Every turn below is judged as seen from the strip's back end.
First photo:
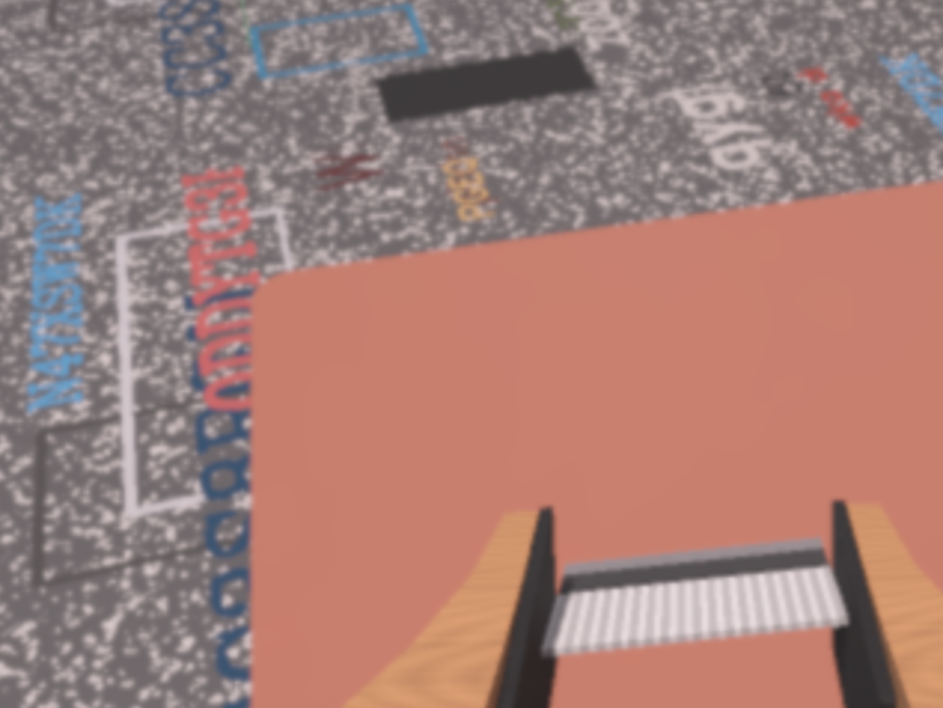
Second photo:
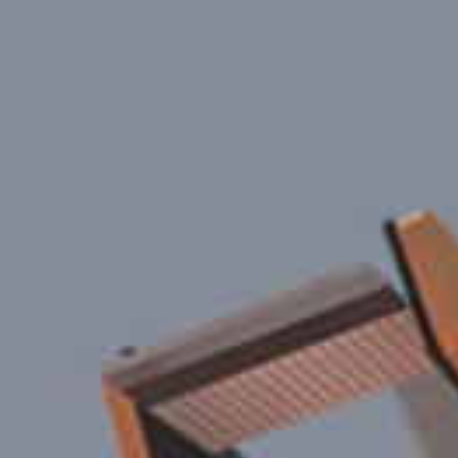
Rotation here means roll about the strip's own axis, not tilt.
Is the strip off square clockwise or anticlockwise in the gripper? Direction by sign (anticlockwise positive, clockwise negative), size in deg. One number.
4.7
